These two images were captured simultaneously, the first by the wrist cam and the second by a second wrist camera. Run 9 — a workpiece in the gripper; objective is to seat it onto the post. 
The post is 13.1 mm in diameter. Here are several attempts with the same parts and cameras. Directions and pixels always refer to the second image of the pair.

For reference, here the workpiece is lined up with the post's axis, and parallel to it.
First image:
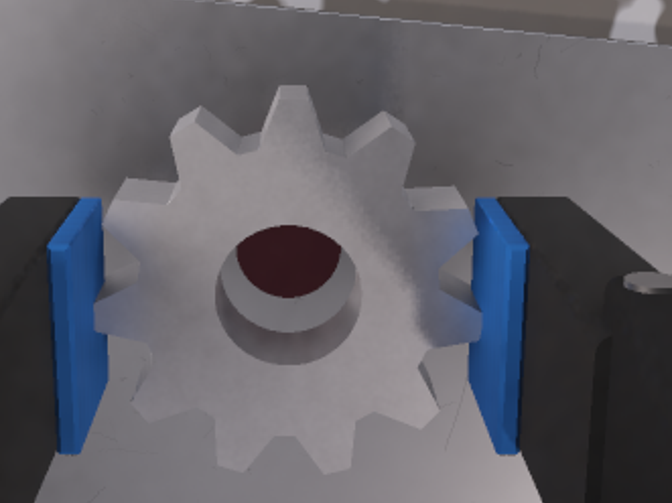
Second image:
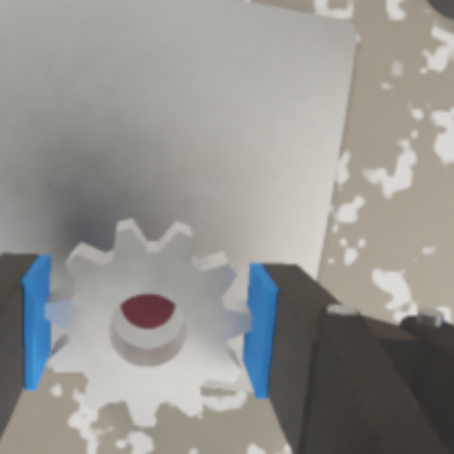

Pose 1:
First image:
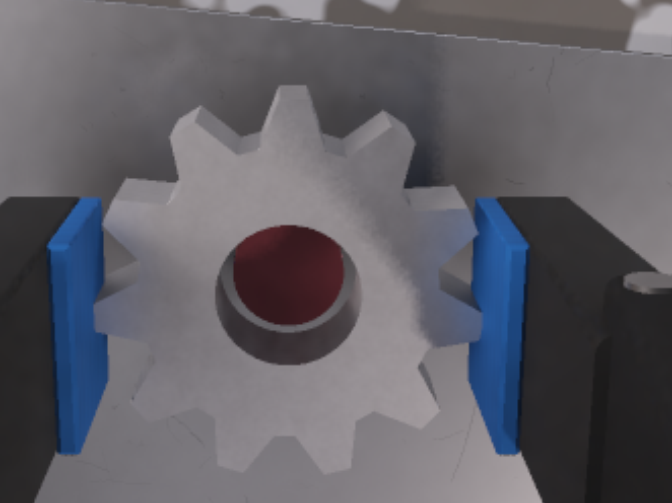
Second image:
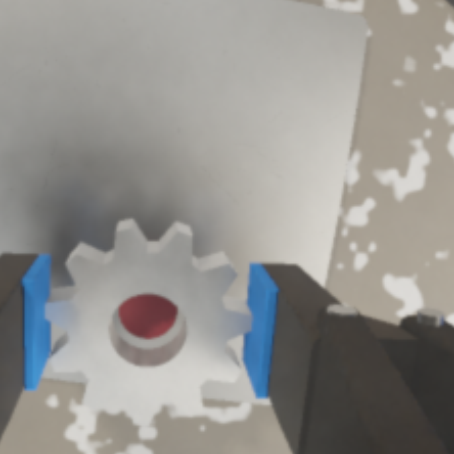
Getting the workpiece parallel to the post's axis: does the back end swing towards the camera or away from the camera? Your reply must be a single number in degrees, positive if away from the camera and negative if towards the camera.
0

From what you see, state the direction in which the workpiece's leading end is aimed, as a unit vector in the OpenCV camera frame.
[0.00, -0.26, 0.96]

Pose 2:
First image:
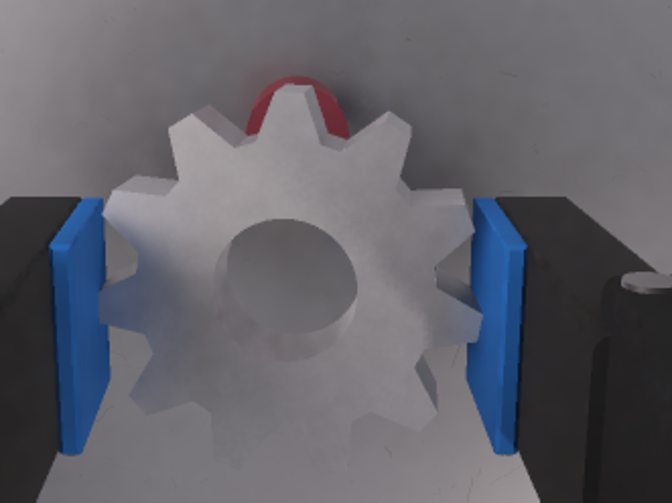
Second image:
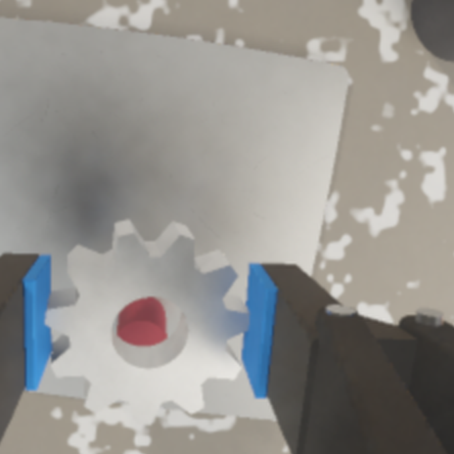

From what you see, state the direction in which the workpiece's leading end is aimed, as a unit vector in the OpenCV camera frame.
[-0.10, -0.33, 0.94]
